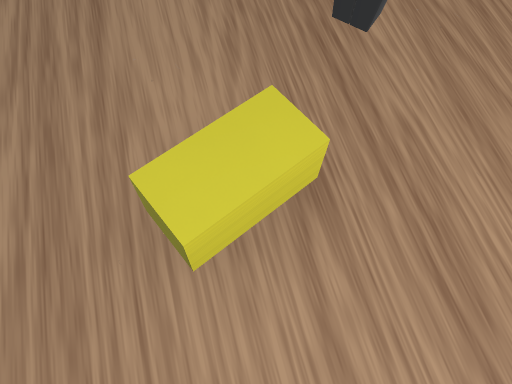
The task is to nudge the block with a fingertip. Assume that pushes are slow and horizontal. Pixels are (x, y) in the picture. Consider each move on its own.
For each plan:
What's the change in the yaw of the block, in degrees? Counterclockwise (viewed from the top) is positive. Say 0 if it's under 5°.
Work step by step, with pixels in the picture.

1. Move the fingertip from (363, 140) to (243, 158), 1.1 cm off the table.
Center of mass: (233, 176)
Looking along the push, its line passes 1.2 cm right of the center of mass.
Pushing on the right turns it counterclockwise.
Answer: 24

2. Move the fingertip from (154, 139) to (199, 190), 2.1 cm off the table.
Center of mass: (233, 176)
Looking along the push, its line passes 1.7 cm right of the center of mass.
Pushing on the right turns it counterclockwise.
Answer: 35
